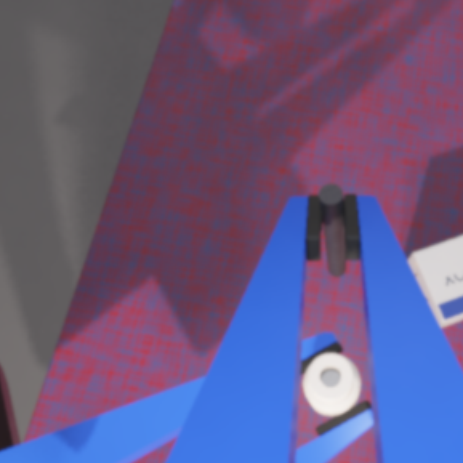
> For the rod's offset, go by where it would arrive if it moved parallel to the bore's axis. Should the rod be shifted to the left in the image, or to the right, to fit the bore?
It should be shifted to the left.
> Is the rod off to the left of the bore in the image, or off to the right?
It's off to the right.
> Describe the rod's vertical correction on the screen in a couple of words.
Move it down
